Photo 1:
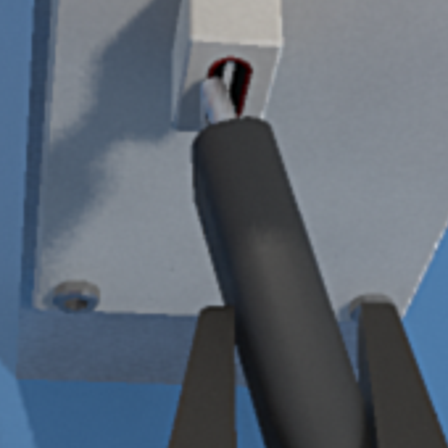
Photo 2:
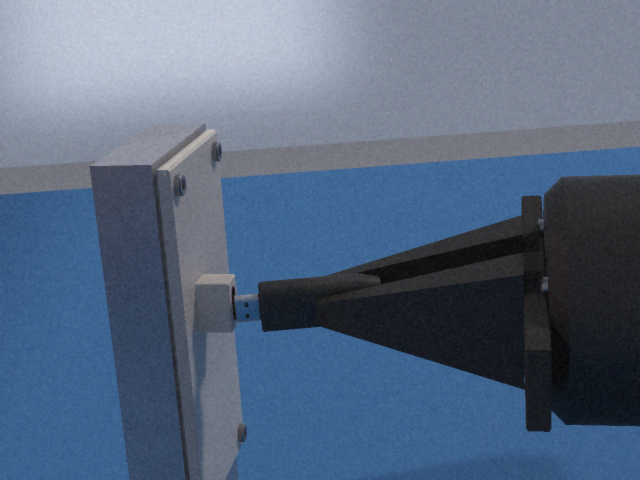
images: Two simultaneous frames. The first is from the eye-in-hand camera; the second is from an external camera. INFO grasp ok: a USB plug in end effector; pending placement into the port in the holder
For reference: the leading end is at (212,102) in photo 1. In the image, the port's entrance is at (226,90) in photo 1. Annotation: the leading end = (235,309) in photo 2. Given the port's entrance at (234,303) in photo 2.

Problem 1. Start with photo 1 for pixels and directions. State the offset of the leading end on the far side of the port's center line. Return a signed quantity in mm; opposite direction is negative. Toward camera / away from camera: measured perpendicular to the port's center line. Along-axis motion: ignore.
1.3
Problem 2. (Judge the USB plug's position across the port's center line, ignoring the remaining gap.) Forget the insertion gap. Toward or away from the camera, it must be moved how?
Toward the camera
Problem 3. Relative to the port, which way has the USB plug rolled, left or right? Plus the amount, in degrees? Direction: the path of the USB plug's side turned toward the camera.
Left, 9°
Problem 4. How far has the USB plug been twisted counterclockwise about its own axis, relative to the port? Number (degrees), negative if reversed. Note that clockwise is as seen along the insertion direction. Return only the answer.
9
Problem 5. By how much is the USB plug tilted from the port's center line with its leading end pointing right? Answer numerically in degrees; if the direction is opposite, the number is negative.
-13
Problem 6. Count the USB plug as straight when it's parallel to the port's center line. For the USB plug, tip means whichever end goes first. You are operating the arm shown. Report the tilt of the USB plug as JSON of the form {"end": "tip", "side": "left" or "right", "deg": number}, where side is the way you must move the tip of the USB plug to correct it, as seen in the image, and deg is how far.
{"end": "tip", "side": "right", "deg": 13}
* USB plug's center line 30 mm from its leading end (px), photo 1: (299,382)
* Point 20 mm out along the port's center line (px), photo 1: (232,271)
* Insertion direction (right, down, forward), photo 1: [-0.04, -0.79, 0.61]
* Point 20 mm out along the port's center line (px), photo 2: (304,303)
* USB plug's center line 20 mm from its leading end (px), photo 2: (306,302)
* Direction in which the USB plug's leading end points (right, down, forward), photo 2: [-1.00, 0.09, -0.04]
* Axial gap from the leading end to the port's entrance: 0.4 mm
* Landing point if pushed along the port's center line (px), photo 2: (233,309)
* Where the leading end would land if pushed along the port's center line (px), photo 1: (212,99)
